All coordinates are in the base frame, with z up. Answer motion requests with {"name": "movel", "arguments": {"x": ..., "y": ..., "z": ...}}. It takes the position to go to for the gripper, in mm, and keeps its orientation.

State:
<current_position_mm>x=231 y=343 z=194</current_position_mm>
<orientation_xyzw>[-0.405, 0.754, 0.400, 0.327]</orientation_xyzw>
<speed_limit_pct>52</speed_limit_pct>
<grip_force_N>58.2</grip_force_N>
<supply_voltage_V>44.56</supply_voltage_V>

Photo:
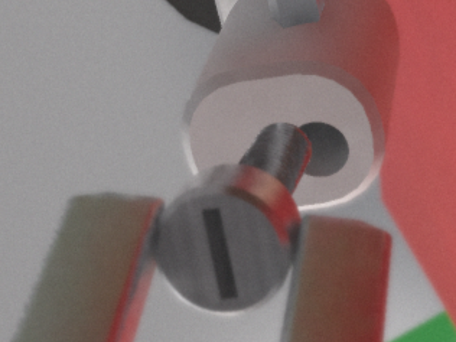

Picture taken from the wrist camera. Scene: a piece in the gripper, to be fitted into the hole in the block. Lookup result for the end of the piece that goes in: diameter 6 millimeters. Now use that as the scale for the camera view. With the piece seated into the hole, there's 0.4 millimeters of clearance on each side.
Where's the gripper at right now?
x=231 y=343 z=194
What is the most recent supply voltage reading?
44.56 V
